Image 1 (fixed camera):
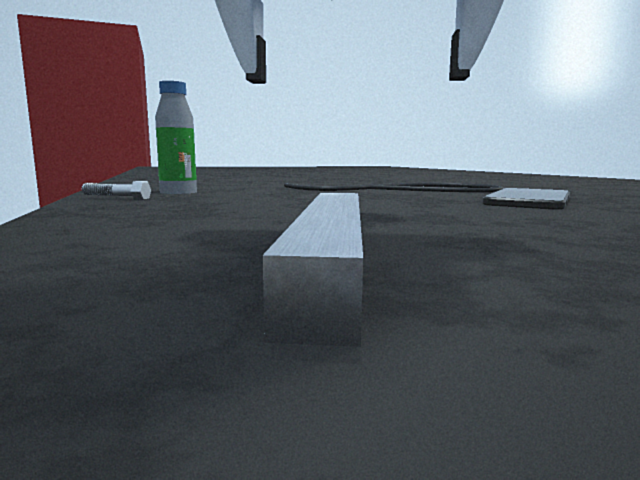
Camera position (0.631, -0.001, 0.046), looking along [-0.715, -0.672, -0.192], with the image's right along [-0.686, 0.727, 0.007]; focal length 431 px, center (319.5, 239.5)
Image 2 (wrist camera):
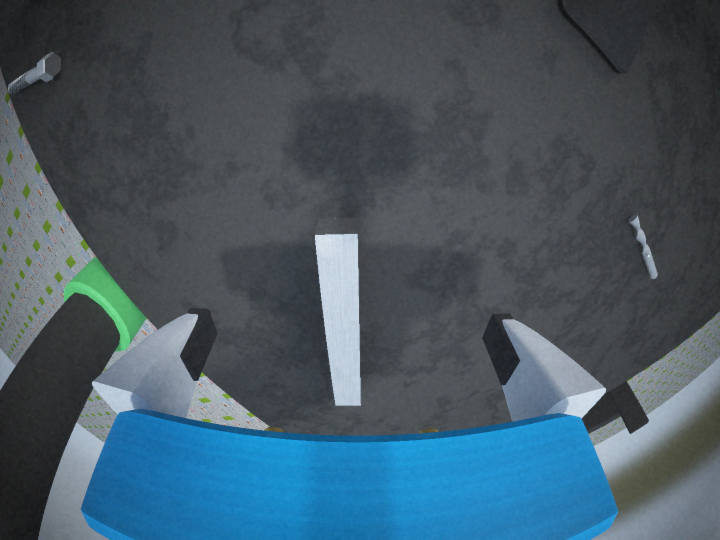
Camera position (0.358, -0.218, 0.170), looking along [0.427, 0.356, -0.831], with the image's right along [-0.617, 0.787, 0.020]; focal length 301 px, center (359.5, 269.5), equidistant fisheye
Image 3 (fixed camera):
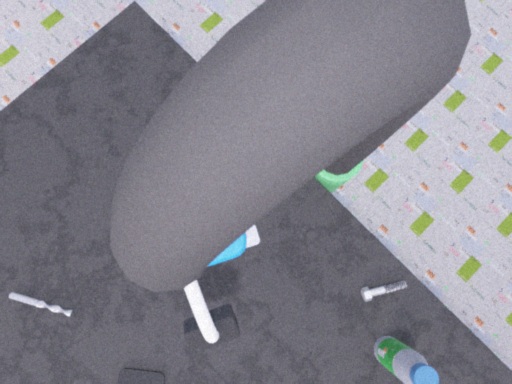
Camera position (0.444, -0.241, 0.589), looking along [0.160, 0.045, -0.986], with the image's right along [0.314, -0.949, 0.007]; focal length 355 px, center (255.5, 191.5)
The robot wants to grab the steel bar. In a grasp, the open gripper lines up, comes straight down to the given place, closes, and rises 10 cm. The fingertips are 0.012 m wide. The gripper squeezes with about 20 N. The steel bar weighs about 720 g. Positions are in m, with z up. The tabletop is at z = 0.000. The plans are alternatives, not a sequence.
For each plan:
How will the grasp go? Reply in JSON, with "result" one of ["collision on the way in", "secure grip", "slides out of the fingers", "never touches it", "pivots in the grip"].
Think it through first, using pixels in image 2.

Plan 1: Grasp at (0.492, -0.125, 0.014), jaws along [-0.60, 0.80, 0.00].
Open fingertips: (271, 334) and (416, 335)
Their height above the table: 0.014 m
Way in: clear.
The fingers overlap it by 0.008 m from their tips.
Width at the pads: 0.023 m
Once gripped, the pads press on it head-on.
Weight: about 720 g
Center of mass: (343, 333), 0.001 m horizontally from the middle of where it's gripped
The pads can hold that.
Answer: {"result": "secure grip"}

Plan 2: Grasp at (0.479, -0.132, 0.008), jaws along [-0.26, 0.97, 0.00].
Open fingertips: (273, 293) and (410, 335)
Their height above the table: 0.008 m
Way in: clear.
The fingers overlap it by 0.014 m from their tips.
Width at the pads: 0.030 m
Once gripped, the pads press on it about 20° from head-on.
Weight: about 720 g
Center of mass: (343, 333), 0.015 m horizontally from the middle of where it's gripped
That's more twist than the pads can resist.
Answer: {"result": "pivots in the grip"}
